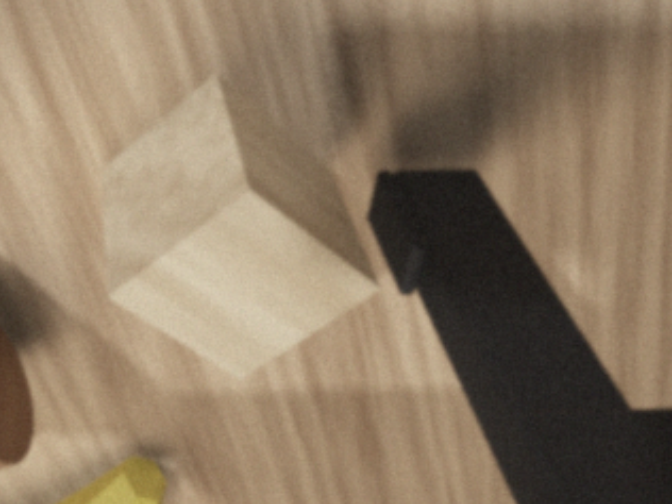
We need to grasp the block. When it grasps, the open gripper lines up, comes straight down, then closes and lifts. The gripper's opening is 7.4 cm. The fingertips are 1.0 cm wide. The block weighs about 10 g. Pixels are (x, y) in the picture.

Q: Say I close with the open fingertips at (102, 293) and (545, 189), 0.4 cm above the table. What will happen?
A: It slips out as the fingers close.
